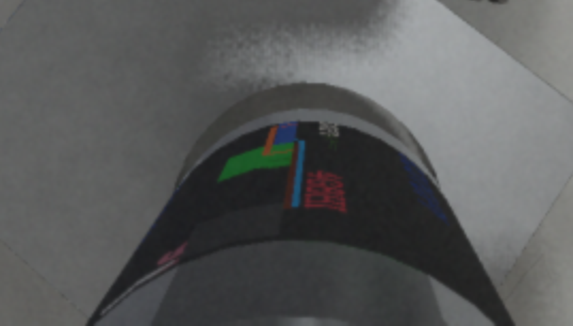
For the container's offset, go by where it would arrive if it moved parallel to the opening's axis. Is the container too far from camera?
Yes

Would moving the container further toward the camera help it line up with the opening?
Yes

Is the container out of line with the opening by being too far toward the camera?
No
